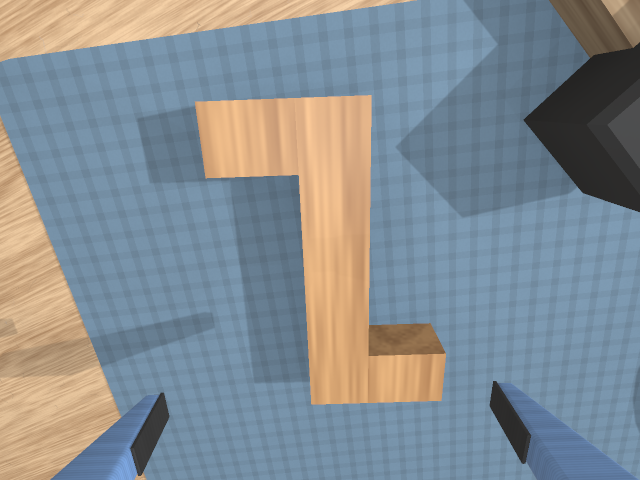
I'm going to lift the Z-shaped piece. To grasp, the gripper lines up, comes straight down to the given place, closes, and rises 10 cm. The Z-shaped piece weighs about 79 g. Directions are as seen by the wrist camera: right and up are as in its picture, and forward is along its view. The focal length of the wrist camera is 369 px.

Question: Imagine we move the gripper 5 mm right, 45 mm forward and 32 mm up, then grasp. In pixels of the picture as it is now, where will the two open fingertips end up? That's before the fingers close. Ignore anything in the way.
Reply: [226, 274] and [452, 266]

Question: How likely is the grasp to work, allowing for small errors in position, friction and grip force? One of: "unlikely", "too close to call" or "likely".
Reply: unlikely
